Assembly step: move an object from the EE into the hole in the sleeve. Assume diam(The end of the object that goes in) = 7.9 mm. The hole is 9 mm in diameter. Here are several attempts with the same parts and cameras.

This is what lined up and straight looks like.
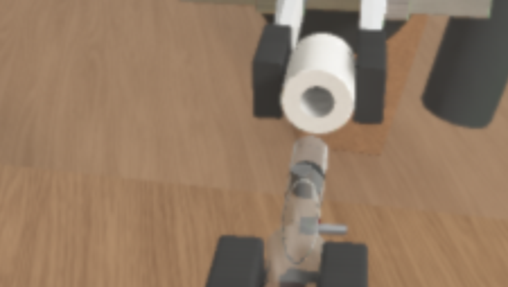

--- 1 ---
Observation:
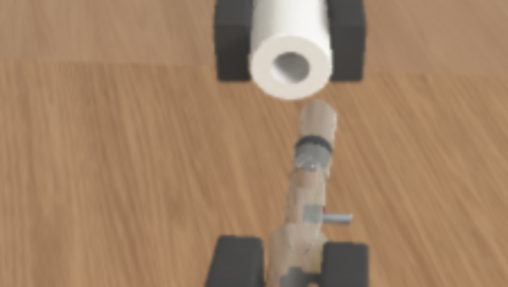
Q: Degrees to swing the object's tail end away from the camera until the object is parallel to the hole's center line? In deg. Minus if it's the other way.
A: 0
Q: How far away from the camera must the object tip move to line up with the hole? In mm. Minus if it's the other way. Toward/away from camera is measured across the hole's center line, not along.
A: -4
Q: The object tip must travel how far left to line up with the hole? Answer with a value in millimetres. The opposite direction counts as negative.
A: 6
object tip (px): [318, 114]
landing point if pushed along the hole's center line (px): [317, 82]
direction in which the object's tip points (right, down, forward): [0.08, -0.71, 0.70]
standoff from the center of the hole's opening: 11 mm

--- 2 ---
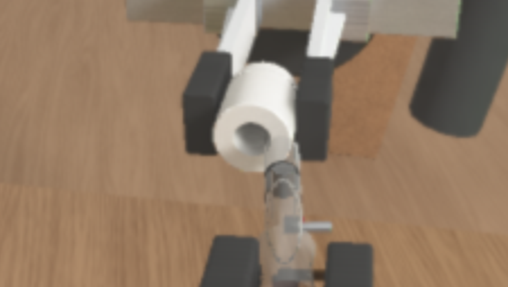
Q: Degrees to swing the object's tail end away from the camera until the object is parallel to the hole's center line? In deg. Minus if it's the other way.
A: 2
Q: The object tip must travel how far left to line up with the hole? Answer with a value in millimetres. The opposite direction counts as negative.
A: 7
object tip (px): [281, 150]
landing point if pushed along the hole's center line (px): [282, 141]
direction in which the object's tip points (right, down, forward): [-0.07, -0.54, 0.84]
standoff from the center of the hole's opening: 4 mm

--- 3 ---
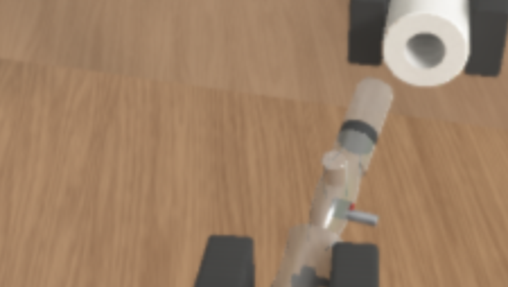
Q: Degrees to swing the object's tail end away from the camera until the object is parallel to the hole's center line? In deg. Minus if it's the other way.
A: -17
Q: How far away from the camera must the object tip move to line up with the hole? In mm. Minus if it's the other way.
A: -5
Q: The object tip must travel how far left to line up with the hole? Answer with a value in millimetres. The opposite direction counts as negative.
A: -9
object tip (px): [375, 90]
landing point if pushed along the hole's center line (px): [379, 64]
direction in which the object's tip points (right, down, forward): [0.30, -0.80, 0.52]
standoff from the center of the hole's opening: 11 mm

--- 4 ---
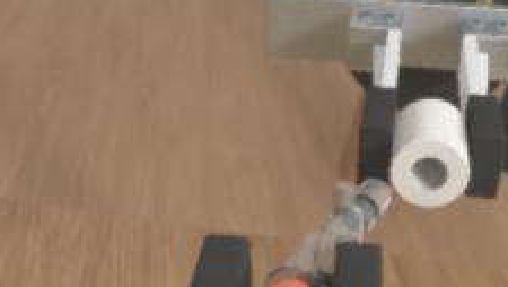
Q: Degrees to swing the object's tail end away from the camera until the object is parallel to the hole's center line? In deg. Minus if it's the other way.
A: 10
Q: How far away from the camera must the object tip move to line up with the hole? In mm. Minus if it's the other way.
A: -3
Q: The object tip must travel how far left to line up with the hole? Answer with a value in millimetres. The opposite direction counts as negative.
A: -12
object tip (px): [375, 194]
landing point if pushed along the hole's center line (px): [376, 181]
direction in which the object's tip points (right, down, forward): [0.30, -0.33, 0.90]
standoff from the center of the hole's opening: 6 mm
